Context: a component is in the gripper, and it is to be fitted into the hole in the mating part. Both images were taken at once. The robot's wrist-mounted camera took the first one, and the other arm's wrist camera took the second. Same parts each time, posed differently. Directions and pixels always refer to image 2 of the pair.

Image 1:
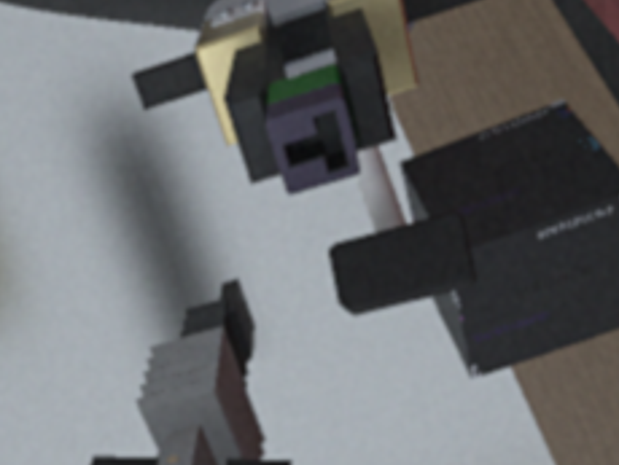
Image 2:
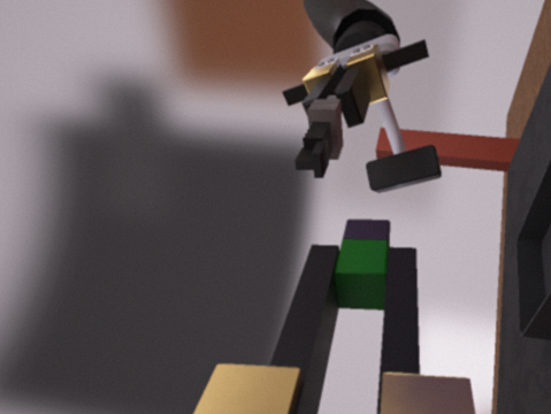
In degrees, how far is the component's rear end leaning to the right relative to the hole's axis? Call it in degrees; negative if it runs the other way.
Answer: 0
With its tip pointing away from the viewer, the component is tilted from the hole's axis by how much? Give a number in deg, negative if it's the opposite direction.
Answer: 0
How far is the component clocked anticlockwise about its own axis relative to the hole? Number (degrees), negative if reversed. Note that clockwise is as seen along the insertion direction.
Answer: 0
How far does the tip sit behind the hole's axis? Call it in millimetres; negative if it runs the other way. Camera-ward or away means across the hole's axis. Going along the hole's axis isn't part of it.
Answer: -11
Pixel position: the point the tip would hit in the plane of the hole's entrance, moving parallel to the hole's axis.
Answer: [296, 190]
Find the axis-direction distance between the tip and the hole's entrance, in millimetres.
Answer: 22

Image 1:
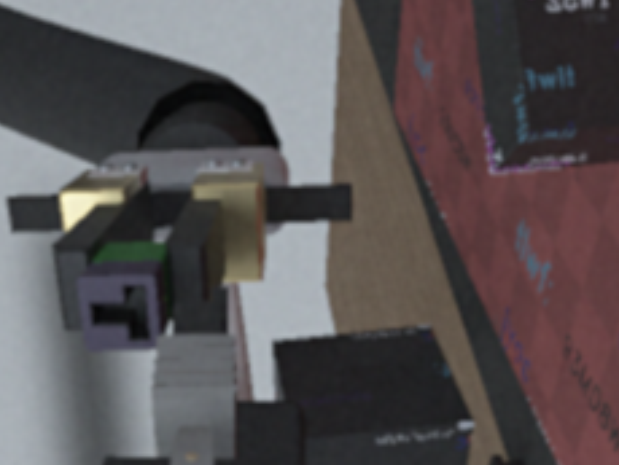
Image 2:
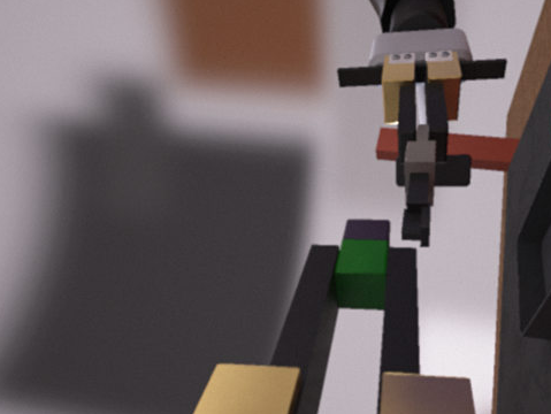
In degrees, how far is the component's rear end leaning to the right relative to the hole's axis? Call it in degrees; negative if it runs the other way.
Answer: 3
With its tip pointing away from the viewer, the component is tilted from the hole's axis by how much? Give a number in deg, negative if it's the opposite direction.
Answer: 9
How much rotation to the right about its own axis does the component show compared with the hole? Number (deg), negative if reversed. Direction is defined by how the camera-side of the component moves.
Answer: -3
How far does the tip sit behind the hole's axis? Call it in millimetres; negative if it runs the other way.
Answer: 1
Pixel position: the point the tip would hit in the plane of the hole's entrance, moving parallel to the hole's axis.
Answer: [415, 241]
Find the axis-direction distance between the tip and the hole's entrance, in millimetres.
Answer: 3
